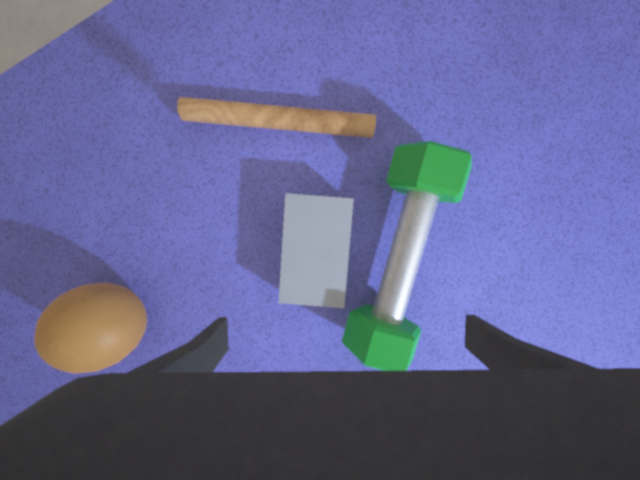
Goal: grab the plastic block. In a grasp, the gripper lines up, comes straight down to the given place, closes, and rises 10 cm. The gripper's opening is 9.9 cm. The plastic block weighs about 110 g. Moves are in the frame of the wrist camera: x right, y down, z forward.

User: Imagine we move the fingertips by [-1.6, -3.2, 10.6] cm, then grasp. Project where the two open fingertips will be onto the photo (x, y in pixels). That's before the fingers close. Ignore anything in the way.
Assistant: [253, 248] and [375, 247]

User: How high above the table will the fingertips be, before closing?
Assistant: 1.6 cm

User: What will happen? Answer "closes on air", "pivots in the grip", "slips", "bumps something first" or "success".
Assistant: success
